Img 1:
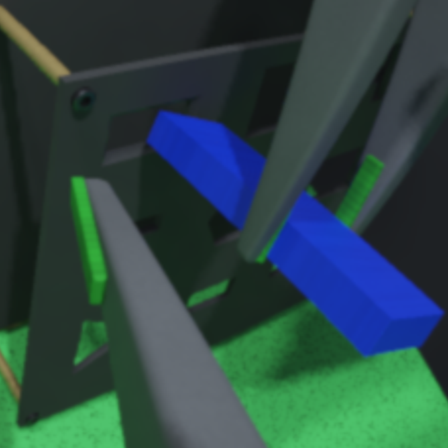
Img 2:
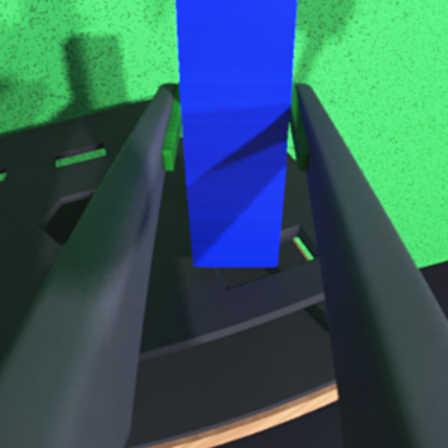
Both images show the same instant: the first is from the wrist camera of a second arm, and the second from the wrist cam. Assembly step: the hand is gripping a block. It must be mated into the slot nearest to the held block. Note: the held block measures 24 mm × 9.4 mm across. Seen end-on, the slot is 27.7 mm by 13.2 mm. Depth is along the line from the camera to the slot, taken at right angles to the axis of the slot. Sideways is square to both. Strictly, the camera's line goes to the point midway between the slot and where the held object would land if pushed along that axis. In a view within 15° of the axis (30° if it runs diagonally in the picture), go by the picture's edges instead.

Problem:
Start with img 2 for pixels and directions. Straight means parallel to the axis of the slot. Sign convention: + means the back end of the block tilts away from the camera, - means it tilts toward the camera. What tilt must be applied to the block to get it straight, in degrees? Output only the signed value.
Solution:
+6
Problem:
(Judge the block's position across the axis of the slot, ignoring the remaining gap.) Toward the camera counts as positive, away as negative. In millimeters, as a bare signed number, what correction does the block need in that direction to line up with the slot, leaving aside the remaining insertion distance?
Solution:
-2
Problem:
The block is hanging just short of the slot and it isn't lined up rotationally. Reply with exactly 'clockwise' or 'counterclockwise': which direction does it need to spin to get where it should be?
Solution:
counterclockwise
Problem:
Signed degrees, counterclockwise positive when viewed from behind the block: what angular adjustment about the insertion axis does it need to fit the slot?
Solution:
+19
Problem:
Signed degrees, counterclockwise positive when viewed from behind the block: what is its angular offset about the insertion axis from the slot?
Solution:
-19
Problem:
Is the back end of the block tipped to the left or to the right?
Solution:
right
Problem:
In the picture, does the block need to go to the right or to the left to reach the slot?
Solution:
It needs to go to the right.
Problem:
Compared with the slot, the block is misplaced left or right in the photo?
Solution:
Left
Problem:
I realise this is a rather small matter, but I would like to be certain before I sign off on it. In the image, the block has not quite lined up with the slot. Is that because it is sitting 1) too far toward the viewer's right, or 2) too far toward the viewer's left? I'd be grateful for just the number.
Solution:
2
